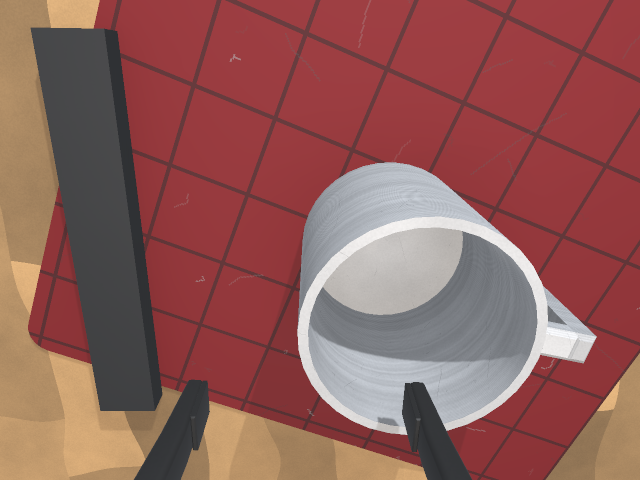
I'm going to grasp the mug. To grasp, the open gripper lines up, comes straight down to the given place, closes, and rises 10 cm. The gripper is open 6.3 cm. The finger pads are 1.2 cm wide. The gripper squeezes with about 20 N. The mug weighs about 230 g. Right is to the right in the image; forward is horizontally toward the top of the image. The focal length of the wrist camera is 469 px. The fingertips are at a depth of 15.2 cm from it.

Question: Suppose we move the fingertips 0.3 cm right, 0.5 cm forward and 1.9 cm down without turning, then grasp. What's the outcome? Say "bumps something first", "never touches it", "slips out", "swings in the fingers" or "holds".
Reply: holds
